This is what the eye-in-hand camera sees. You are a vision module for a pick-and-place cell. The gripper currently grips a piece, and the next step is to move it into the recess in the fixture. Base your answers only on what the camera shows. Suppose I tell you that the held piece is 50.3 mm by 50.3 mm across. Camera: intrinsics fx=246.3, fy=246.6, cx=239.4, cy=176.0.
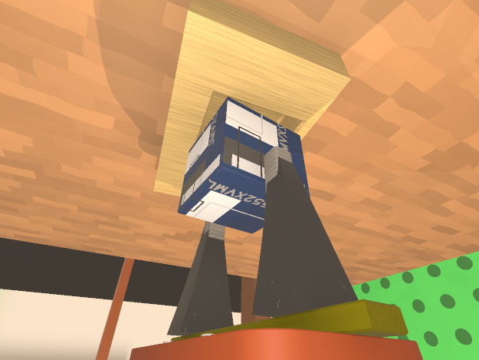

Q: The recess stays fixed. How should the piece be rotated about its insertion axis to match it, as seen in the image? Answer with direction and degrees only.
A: counterclockwise 11 degrees
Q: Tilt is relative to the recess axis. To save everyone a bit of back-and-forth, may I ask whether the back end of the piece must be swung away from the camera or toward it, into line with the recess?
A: Toward
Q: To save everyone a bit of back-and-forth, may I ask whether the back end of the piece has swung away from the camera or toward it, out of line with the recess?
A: Away
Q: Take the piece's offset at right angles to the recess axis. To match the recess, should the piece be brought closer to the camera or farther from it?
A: Farther
